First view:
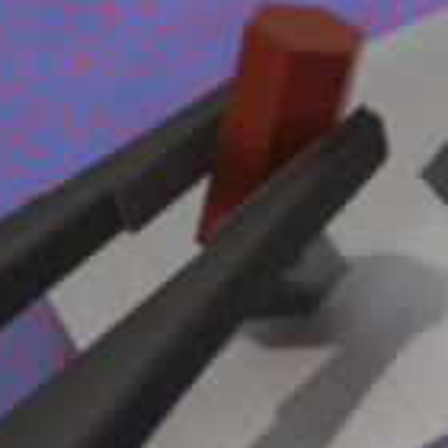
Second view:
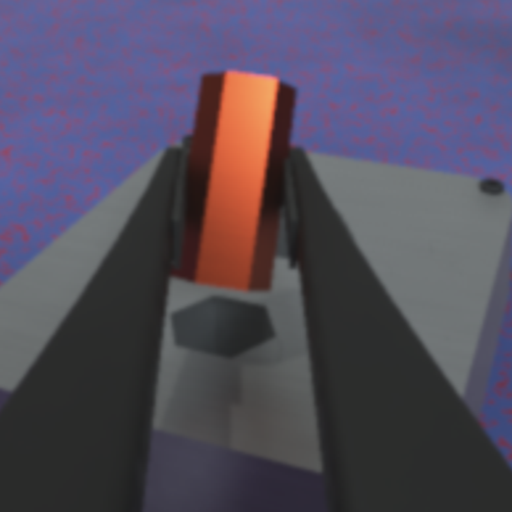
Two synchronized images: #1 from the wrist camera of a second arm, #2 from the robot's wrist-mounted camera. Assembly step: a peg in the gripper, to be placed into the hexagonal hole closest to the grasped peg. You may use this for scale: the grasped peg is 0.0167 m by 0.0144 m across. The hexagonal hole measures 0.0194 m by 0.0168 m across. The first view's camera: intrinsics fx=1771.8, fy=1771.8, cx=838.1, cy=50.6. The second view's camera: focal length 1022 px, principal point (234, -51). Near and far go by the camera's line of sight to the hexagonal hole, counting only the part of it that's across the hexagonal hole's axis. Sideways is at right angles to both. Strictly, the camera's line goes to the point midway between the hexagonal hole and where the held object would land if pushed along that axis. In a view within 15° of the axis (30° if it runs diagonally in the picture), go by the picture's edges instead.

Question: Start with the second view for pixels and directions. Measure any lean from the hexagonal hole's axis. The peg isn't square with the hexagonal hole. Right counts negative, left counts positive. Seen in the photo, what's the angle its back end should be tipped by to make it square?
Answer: 9°

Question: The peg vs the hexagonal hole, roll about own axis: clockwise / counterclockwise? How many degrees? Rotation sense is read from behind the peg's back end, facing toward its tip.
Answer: counterclockwise, 21°

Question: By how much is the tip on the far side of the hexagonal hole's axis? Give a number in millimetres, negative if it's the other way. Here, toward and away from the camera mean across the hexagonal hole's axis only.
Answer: -2.7

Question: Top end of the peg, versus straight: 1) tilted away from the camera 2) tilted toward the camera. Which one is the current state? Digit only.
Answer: 1

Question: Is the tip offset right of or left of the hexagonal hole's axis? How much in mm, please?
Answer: left, 0.3 mm
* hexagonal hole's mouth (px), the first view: (283, 275)
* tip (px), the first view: (254, 242)
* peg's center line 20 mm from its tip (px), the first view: (285, 117)
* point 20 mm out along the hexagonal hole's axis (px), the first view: (250, 173)
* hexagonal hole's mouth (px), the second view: (222, 325)
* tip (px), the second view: (220, 284)
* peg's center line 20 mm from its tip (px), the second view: (238, 161)
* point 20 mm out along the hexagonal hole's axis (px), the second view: (221, 214)
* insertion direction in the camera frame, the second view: [0.00, 0.98, 0.20]
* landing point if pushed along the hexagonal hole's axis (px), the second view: (220, 334)
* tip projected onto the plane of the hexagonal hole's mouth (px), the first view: (268, 287)

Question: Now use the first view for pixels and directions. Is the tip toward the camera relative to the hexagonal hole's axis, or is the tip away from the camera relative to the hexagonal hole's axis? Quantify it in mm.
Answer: toward, 1.3 mm

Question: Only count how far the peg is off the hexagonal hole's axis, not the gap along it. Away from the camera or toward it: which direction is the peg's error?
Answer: Toward the camera.
